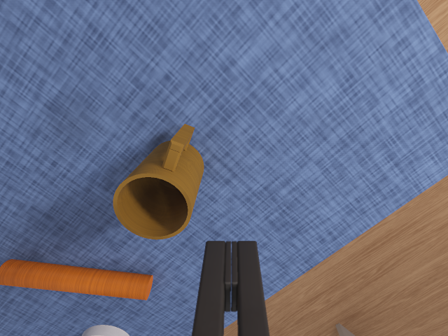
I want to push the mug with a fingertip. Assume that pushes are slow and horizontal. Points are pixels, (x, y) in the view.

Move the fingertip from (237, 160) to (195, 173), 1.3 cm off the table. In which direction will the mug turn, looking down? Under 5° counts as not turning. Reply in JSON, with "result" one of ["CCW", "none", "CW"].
{"result": "CW"}
